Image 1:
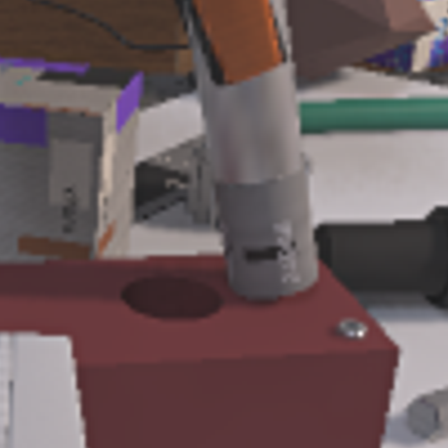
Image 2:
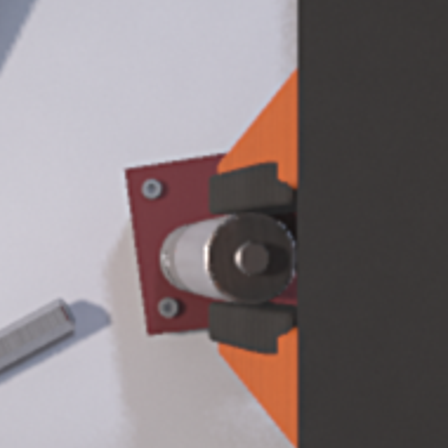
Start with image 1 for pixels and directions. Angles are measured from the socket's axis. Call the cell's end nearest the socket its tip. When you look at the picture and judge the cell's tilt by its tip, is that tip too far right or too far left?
The tip is too far right.
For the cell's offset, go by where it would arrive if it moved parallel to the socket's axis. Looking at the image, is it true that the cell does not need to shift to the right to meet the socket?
Yes
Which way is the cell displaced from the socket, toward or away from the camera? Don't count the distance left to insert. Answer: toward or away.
away
